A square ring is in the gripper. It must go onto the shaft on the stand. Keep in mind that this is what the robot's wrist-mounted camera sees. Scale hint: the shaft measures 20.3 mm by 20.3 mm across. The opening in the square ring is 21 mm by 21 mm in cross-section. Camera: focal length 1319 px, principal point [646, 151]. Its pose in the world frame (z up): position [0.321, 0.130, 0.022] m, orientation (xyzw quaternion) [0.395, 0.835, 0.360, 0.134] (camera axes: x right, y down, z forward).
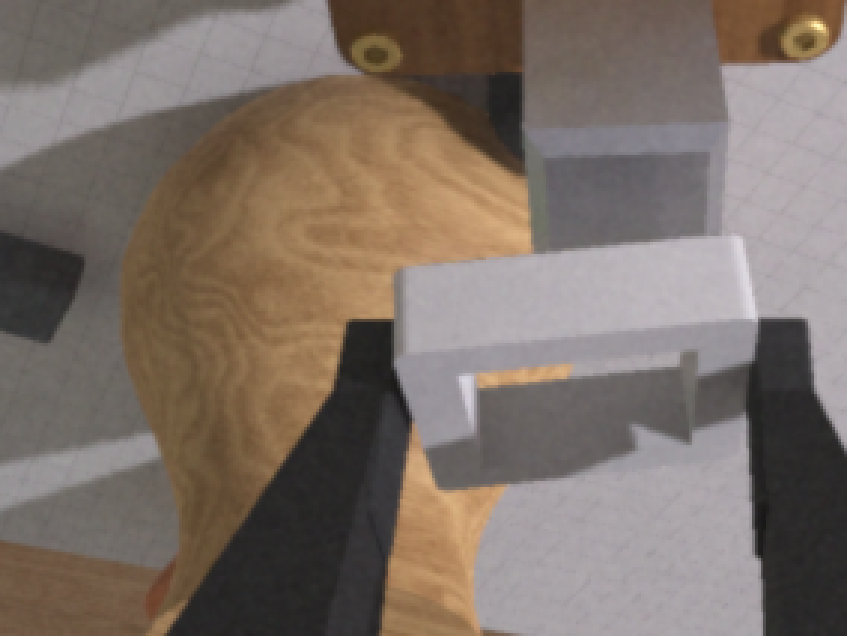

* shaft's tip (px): [627, 211]
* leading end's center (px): [575, 330]
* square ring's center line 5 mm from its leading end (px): [580, 376]
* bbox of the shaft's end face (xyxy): [544, 151, 710, 265]
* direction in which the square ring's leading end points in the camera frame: [-0.12, -0.81, 0.57]
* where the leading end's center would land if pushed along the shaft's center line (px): [572, 232]
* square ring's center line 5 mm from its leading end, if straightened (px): [576, 372]
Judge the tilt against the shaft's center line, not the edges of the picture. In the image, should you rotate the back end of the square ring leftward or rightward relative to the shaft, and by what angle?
Leftward, 3°
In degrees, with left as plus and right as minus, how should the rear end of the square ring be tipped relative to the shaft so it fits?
+3°
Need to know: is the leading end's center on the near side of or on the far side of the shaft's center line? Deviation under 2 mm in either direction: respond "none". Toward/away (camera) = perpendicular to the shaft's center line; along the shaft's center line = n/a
far side
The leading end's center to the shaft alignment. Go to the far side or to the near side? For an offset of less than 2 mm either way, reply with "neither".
near side
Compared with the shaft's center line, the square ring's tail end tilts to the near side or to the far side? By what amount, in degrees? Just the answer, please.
far side, 10°
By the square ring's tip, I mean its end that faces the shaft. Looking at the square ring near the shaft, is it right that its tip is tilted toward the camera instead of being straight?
Yes
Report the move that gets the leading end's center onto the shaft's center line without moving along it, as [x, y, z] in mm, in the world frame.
[-5.9, 2.4, 0.0]
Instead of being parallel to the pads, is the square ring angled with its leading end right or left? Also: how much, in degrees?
left, 7°
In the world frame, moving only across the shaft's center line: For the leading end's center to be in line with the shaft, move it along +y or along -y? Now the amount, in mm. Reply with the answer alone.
+y, 2 mm
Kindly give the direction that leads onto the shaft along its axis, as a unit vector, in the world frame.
[0.00, 0.00, -1.00]
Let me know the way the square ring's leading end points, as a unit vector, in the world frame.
[-0.09, -0.16, -0.98]
